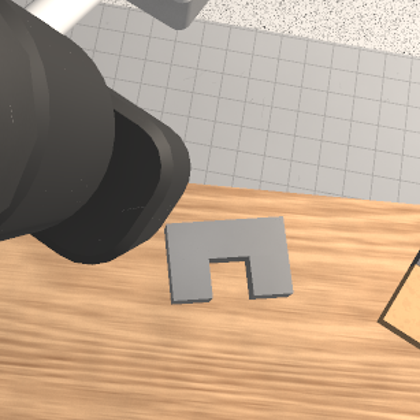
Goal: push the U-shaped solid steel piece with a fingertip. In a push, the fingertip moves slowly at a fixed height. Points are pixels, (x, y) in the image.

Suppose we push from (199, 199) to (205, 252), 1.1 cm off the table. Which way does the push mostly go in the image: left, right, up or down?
down

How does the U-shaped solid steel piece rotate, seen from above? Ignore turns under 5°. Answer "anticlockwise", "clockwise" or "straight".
anticlockwise
